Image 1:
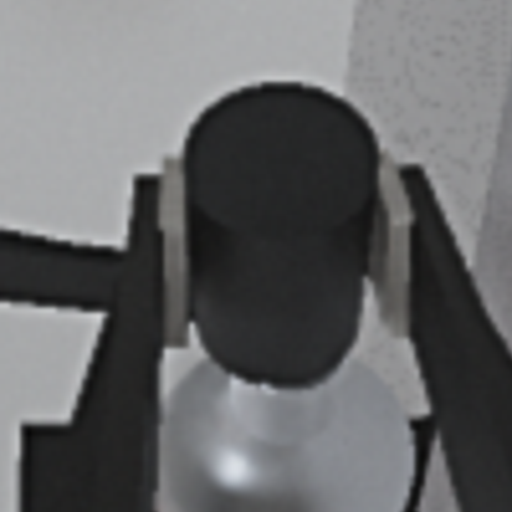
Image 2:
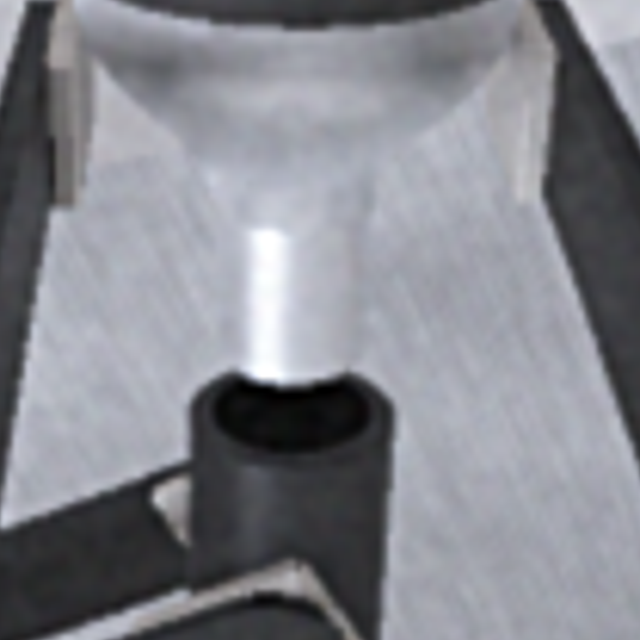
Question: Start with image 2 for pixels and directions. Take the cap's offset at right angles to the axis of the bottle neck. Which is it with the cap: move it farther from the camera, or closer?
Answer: Move it farther from the camera, 1.5 mm.
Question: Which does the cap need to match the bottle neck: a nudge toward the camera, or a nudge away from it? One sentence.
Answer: It needs a nudge away from the camera.
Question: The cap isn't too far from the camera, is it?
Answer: No, it isn't.
